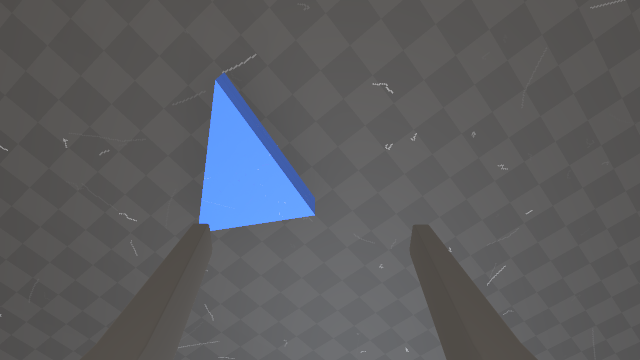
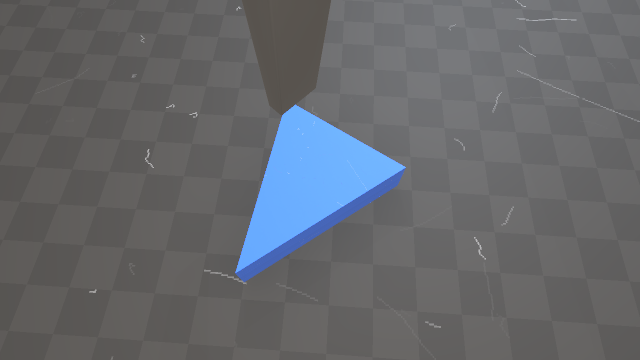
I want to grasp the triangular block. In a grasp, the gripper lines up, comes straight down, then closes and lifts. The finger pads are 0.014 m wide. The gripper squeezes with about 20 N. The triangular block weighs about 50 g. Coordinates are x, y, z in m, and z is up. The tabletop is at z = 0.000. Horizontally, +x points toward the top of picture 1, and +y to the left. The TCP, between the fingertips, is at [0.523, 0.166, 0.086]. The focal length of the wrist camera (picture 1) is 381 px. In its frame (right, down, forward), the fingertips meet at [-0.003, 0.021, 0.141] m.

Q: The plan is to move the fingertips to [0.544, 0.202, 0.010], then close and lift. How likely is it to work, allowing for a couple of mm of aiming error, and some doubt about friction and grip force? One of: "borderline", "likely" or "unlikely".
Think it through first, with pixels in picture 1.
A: Open fingertips: [171, 122] and [313, 123]
Their height above the table: 0.010 m
Way in: clear.
The fingers overlap it by 0.010 m from their tips.
Width at the pads: 0.025 m
Once gripped, the pads press on it about 25° from head-on.
Weight: about 50 g
Center of mass: [246, 173], 0.029 m horizontally from the middle of where it's gripped
The pads can hold that.
Answer: likely

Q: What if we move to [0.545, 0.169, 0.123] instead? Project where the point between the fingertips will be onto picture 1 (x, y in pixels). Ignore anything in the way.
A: [300, 250]

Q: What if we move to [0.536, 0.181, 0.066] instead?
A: [274, 184]
